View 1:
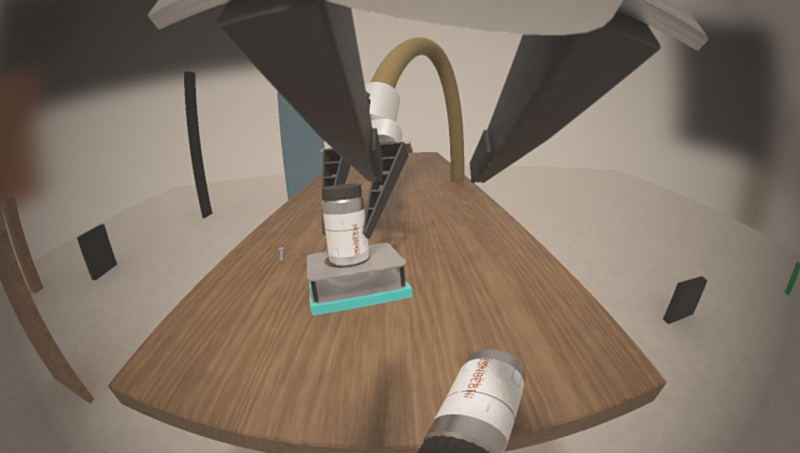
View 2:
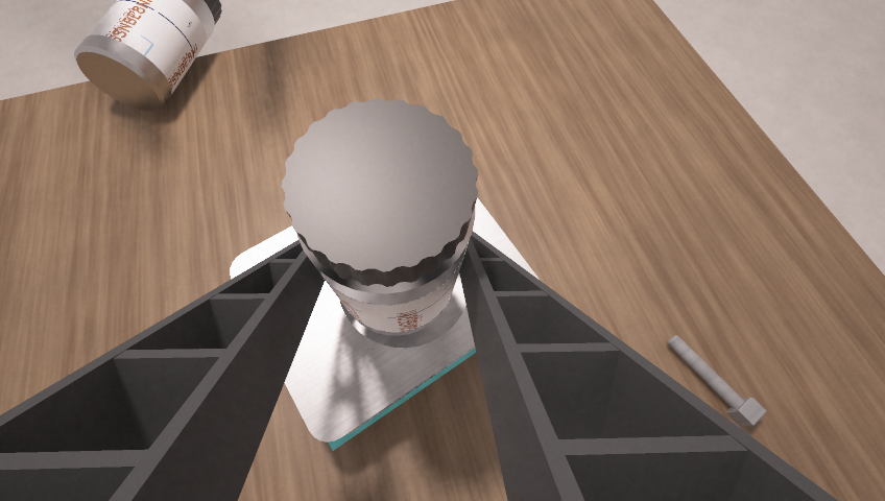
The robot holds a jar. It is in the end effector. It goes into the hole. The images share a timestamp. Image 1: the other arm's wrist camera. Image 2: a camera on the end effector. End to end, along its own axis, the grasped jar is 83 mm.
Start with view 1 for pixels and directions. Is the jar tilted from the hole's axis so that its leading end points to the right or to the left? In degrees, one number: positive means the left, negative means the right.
0

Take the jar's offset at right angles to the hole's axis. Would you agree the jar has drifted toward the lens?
Yes

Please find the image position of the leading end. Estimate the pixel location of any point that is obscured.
(349, 258)

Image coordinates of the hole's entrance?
(347, 258)

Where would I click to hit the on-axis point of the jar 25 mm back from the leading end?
(346, 237)

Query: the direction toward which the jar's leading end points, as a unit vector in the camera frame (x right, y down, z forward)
[0.07, 0.96, 0.26]

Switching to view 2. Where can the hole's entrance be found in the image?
(404, 280)

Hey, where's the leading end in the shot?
(397, 279)

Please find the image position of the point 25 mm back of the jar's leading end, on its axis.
(394, 260)

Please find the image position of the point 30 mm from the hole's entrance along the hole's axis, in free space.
(402, 256)

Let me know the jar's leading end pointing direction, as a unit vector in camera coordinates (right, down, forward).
[-0.03, 0.35, 0.94]

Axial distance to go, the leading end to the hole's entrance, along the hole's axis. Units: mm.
0.2 mm

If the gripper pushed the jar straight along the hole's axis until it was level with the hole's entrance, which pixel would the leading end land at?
(397, 279)

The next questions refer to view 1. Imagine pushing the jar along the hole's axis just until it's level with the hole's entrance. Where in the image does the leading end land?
(349, 258)

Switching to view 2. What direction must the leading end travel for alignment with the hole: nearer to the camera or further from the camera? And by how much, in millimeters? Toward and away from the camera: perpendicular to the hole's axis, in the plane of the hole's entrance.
0.5 mm nearer
